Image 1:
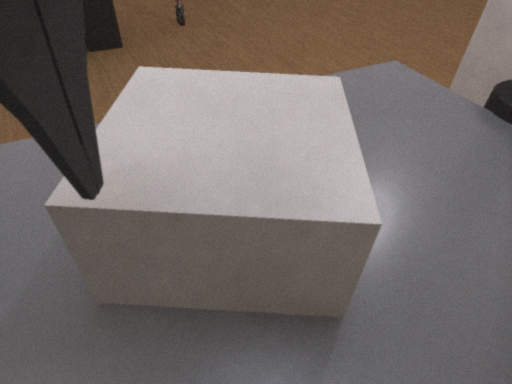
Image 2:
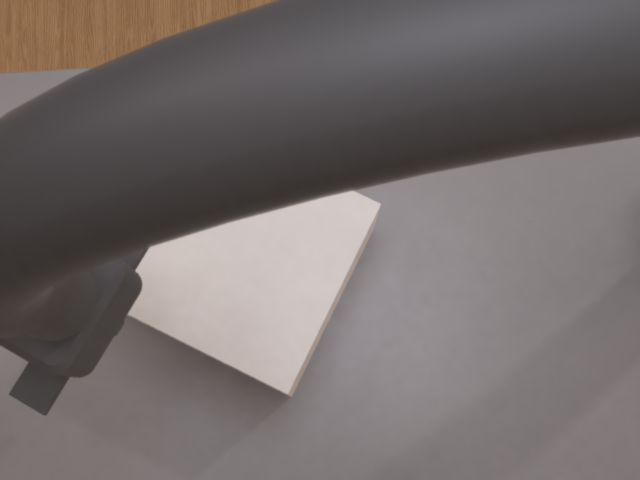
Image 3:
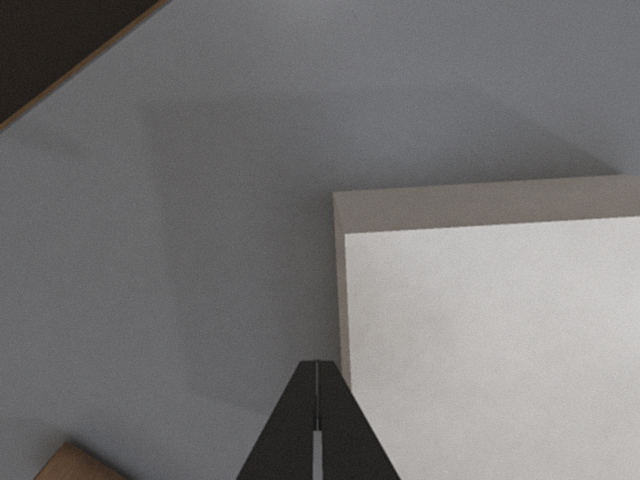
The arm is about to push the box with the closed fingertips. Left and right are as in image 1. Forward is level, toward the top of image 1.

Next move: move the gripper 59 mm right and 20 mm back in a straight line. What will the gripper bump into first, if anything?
Nothing
